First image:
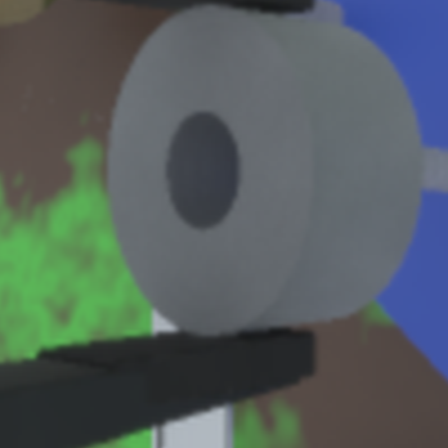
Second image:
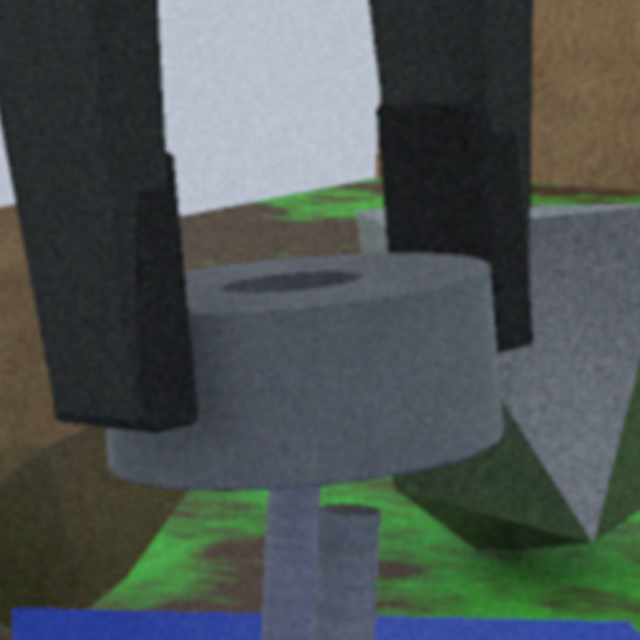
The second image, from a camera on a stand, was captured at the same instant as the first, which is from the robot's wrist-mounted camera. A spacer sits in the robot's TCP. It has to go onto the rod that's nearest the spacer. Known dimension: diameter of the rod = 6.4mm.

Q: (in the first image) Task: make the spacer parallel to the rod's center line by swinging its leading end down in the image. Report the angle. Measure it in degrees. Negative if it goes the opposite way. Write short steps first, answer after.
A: Leading end at [316, 171]
10 mm back along its center line: [255, 170]
If it were straight, that would be at [259, 162]
The difference has a component of 8.8 px down in the image
At about 7.63 px/mm, that's 8.8 / 7.63 = 1.2 mm
Its back end leans asin(1.2 / 10) = 7° that way, so its leading end points up in the image
So: +7

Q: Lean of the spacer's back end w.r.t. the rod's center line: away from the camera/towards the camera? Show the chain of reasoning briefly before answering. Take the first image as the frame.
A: Leading end at [316, 171]
10 mm back along its center line: [255, 170]
If it were straight, that would be at [259, 162]
The difference has a component of 3.6 px away from the camera
At about 5.39 px/mm, that's 3.6 / 5.39 = 0.7 mm
Its back end leans asin(0.7 / 10) = 4° that way, so its leading end points towards the camera
So: Away

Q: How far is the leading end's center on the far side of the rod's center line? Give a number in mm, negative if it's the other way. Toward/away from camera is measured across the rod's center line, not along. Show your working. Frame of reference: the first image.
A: The first image: leading end at [316, 171], rod at [371, 158]
The second image: leading end at [306, 449], rod at [349, 509]
Let g be the gap along the axis, d the offset away from the first image's camera, and s the offset downward in the first image
s ≈ 3.1 mm
In the first image it looks 6.9 mm out along the axis: 0.69 g + 0.73 d - 0.01 s = 6.9
In the second image it looks 6.0 mm out along the axis: 0.98 g + 0.15 d - 0.11 s = 6.0
Solving: g = 5.9 mm, d = 4.0 mm
So: +4.0
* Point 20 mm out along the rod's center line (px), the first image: [260, 138]
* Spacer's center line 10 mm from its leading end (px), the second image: [297, 355]
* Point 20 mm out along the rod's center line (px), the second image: [359, 319]
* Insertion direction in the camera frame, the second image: [-0.05, 1.00, 0.09]
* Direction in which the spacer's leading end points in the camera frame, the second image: [0.09, 0.99, 0.10]
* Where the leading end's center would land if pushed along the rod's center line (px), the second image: [303, 504]
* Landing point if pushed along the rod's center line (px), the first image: [347, 176]
